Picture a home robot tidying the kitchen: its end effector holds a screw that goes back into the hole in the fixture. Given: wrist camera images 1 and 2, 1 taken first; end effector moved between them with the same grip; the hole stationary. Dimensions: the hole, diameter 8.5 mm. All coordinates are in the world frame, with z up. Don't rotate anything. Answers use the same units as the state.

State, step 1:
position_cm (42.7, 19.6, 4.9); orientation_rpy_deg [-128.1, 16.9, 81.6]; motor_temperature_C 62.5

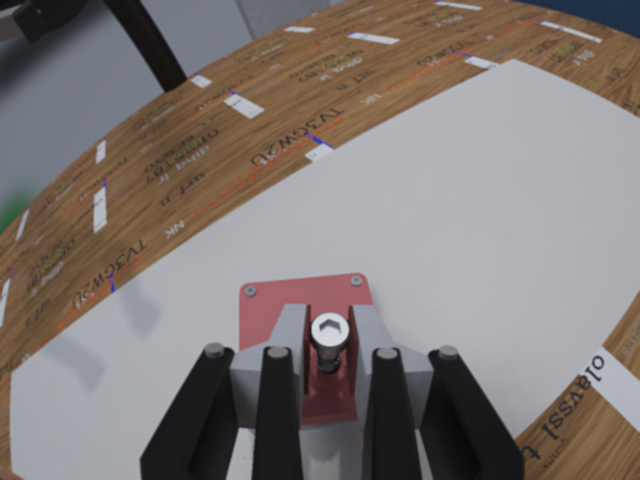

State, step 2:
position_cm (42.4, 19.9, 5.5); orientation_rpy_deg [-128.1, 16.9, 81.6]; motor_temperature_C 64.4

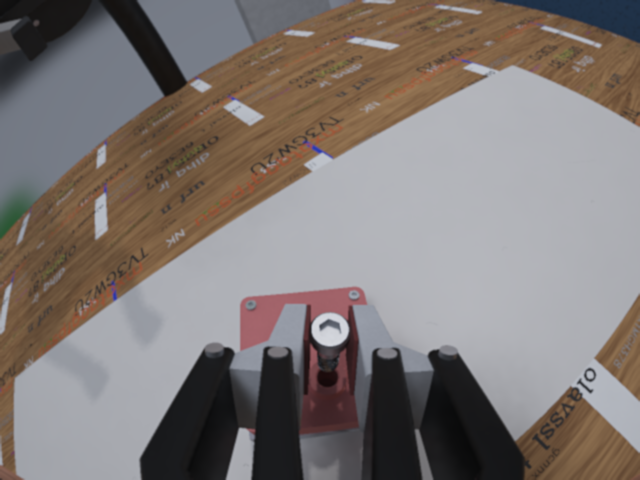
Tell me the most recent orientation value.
[-128.1, 16.9, 81.6]
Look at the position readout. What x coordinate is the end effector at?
42.4
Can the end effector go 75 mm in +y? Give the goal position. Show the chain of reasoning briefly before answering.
Now at (42.4, 19.9, 5.5)
Move by (0.0, 7.5, 0.0)
x: 42.4 + 0.0 = 42.4
y: 19.9 + 7.5 = 27.4
z: 5.5 + 0.0 = 5.5
Final answer: (42.4, 27.4, 5.5)
